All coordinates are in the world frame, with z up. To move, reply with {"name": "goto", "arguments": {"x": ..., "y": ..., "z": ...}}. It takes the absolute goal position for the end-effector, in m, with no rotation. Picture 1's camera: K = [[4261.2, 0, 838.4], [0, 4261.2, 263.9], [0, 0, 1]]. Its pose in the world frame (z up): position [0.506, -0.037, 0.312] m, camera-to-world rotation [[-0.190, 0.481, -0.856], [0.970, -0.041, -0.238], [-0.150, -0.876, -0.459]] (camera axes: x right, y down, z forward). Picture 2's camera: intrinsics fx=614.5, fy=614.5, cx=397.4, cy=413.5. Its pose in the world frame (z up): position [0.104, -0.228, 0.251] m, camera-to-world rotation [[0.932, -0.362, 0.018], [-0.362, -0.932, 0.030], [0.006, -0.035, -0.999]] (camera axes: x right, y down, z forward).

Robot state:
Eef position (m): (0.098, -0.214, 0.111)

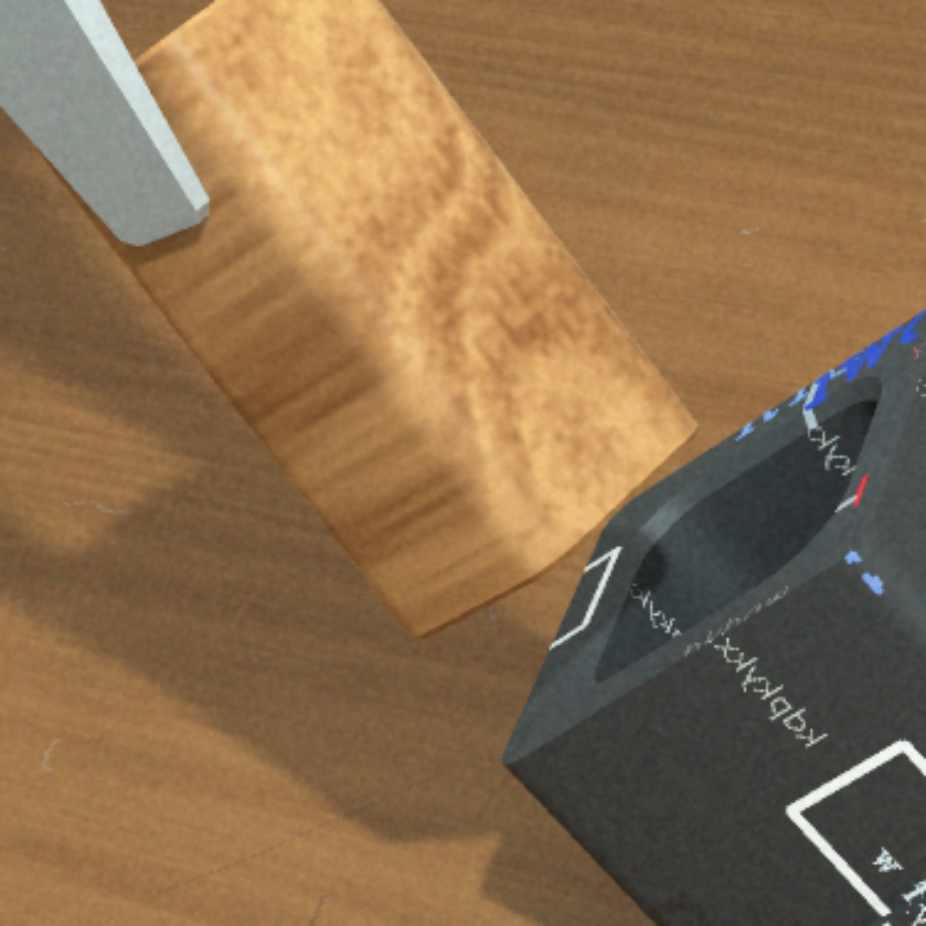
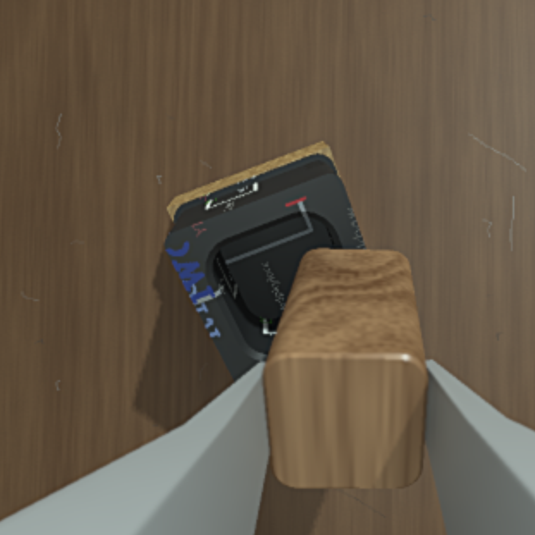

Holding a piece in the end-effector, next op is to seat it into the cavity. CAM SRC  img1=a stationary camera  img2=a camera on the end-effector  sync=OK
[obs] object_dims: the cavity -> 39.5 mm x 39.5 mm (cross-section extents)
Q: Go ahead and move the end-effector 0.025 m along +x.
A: {"name": "goto", "arguments": {"x": 0.123, "y": -0.214, "z": 0.111}}
